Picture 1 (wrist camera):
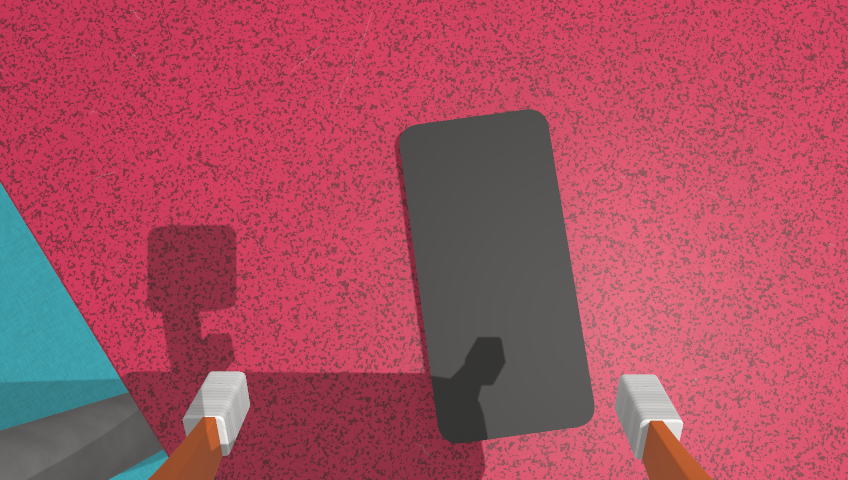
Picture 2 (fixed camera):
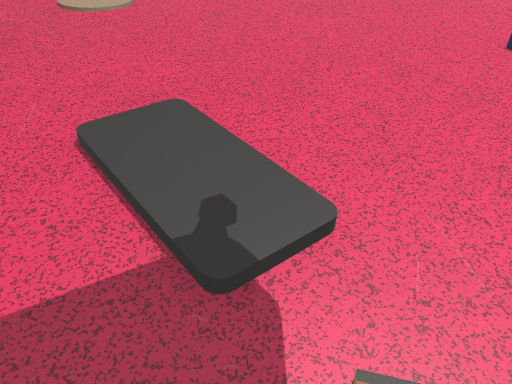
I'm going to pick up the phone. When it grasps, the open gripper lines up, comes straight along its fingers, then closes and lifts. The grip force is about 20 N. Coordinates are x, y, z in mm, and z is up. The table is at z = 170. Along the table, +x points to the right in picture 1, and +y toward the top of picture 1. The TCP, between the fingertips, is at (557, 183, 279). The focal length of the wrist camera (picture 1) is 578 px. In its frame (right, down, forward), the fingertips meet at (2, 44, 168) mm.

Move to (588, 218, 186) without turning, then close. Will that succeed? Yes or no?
No

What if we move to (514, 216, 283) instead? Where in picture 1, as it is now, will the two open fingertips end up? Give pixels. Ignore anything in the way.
(99, 274) and (467, 276)

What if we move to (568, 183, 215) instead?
(323, 365) and (591, 367)
